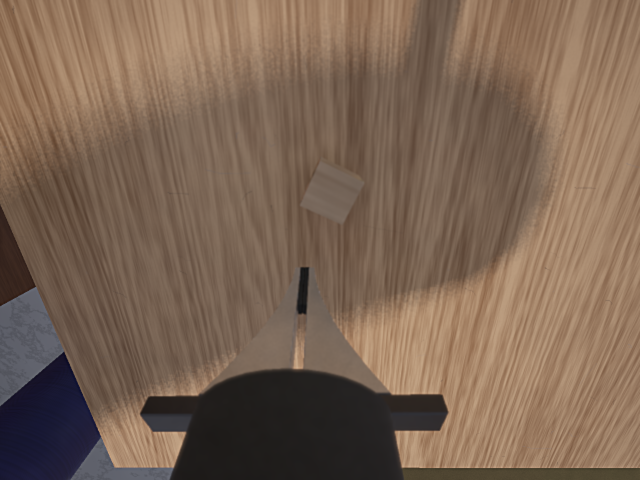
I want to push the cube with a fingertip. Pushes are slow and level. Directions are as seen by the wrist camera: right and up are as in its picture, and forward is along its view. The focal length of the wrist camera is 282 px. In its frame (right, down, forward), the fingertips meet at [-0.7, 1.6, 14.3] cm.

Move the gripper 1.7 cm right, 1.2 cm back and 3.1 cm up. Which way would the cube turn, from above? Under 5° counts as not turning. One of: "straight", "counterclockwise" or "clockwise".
counterclockwise
